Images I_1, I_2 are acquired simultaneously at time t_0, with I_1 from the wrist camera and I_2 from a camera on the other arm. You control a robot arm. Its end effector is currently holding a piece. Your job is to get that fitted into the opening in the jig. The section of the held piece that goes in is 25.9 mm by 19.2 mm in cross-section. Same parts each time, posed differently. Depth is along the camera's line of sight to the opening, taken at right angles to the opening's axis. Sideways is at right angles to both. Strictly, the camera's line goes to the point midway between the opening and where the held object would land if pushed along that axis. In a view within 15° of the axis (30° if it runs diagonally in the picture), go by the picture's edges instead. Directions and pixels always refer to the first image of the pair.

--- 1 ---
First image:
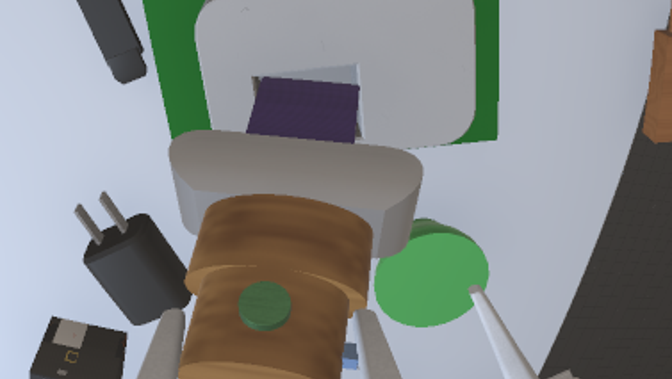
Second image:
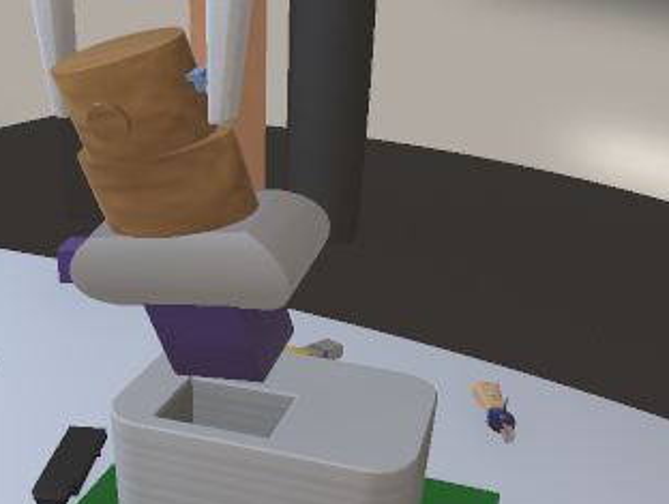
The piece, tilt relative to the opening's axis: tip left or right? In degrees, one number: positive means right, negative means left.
12
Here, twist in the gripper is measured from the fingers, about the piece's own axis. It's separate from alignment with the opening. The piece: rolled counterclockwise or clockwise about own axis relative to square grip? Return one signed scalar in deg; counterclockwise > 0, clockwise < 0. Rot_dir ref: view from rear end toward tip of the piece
2
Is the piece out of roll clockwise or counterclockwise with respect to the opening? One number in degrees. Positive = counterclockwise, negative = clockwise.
-8
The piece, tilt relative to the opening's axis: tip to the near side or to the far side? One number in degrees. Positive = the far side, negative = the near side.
-17
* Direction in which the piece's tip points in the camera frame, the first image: [0.17, -0.75, 0.64]

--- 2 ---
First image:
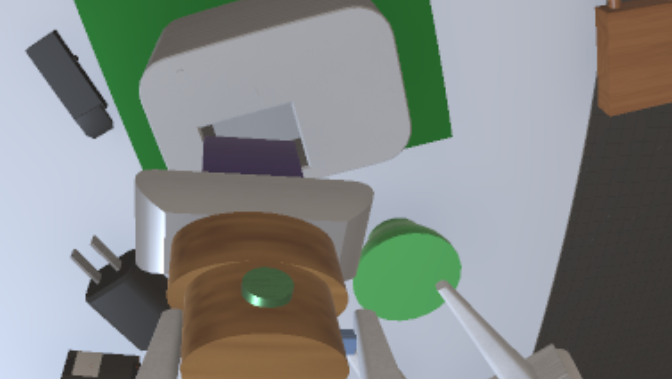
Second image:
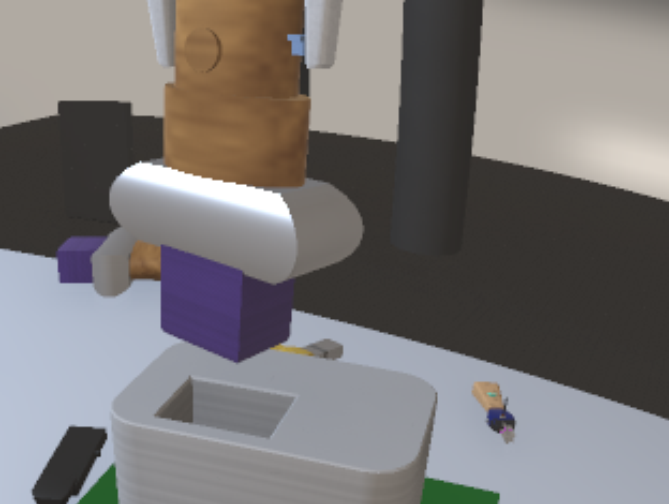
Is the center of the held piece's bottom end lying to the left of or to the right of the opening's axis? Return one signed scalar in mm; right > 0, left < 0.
-3
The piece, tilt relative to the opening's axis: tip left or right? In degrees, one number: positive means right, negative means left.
-2
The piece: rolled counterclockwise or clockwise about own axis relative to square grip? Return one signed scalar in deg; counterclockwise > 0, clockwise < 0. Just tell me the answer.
-6
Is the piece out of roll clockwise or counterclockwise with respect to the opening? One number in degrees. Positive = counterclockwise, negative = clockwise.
-22
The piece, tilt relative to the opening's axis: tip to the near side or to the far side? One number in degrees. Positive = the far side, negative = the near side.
1
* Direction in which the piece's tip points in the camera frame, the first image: [-0.07, -0.52, 0.85]

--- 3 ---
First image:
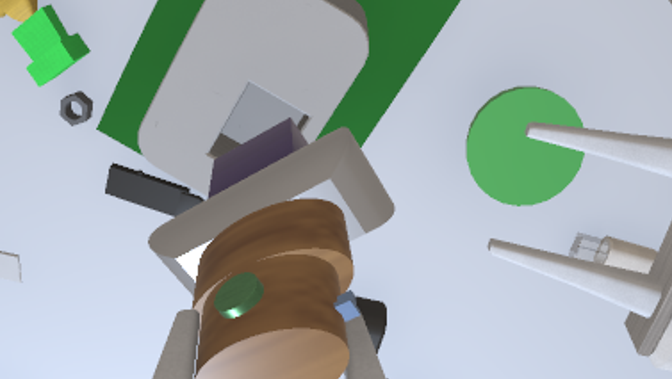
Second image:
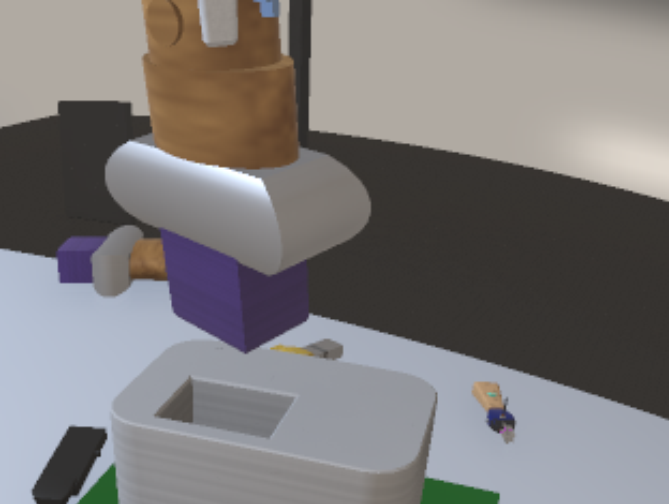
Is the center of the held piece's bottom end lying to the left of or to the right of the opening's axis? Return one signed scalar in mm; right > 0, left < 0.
6
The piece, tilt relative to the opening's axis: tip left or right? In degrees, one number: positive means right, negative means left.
-9
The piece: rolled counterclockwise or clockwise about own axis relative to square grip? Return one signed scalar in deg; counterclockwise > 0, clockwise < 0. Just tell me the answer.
32
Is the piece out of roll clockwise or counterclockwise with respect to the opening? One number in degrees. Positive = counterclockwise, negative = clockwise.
-29
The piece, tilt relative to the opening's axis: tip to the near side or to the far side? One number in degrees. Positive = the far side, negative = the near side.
-3
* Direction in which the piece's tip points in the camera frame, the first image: [0.00, -0.54, 0.84]

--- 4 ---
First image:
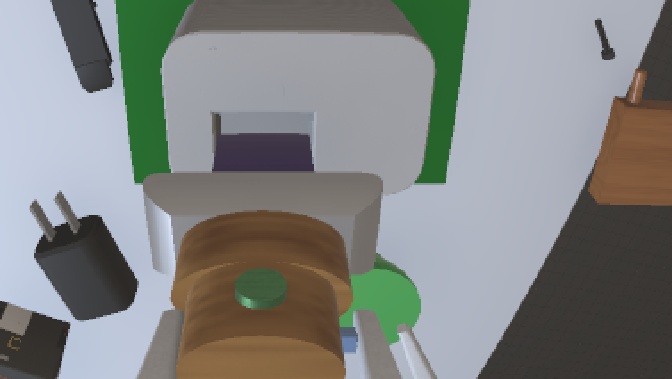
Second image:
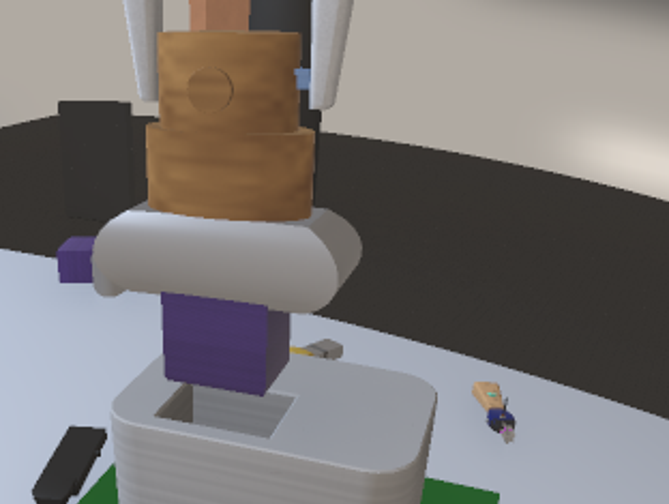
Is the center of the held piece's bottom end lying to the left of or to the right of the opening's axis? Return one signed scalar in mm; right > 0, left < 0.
0
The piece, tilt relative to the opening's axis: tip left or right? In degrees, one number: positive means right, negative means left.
0
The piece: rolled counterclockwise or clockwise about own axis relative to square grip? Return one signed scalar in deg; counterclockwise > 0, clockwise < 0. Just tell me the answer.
0
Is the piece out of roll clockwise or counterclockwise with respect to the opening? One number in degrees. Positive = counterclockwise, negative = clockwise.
0
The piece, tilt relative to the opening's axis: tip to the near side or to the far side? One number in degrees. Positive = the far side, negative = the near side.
0
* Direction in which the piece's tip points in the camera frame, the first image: [0.00, -0.54, 0.84]

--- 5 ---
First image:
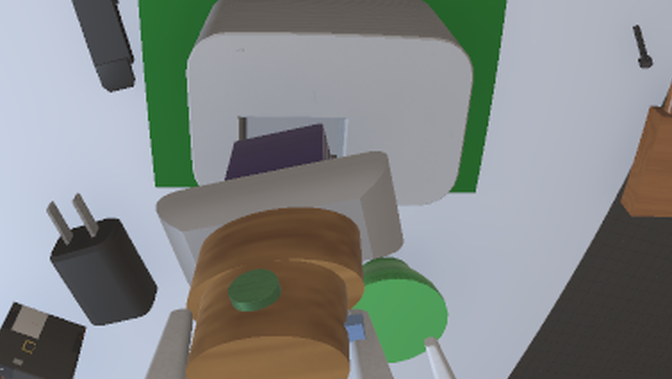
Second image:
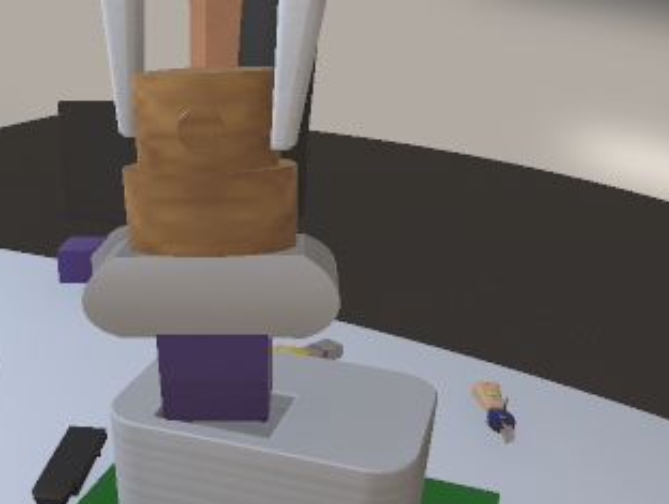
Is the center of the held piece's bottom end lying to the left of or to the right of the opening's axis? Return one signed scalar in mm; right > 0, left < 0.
-2
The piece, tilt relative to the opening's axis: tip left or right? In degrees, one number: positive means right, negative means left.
2
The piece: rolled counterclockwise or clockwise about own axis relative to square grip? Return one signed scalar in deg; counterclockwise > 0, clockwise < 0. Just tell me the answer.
15
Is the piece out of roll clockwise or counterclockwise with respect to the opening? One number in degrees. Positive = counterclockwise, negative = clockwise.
15
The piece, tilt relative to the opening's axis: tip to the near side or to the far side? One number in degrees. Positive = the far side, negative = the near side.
0
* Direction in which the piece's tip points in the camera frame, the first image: [0.07, -0.55, 0.83]
